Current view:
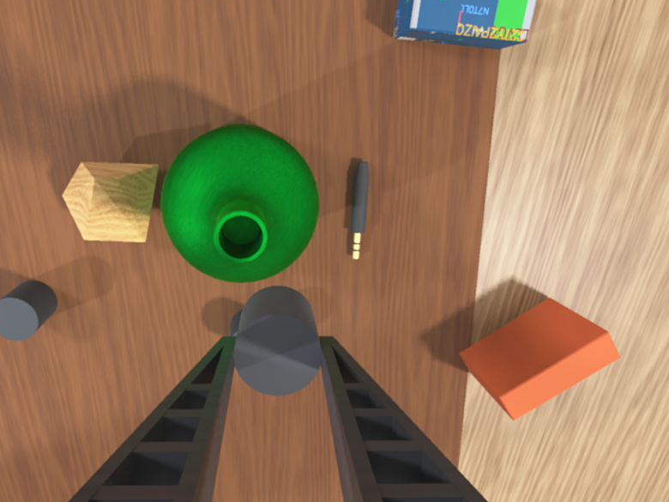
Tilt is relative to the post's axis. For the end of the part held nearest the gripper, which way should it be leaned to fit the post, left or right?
right

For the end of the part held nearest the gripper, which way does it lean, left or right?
left

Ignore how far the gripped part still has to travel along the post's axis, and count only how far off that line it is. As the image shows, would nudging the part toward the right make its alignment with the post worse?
Yes

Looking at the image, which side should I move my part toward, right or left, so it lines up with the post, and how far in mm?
Left, 7.7 mm

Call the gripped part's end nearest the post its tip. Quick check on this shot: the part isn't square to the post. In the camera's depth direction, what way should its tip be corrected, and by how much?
Toward the camera, 4°

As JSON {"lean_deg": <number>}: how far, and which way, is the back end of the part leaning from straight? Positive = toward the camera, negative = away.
{"lean_deg": 4}

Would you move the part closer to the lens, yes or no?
Yes
